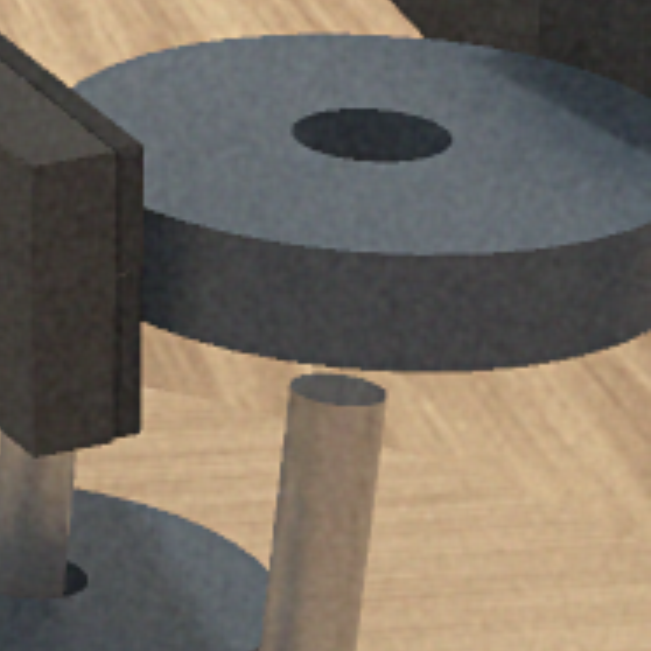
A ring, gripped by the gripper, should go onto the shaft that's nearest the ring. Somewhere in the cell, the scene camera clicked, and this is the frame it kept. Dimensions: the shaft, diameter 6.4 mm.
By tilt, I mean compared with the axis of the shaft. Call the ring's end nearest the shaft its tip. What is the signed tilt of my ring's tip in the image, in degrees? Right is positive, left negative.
2°

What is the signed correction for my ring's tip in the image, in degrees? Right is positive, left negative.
-2°

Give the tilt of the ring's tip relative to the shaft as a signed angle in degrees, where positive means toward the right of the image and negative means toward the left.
+2°

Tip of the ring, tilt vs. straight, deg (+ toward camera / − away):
-5°

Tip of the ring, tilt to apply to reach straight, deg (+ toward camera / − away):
5°
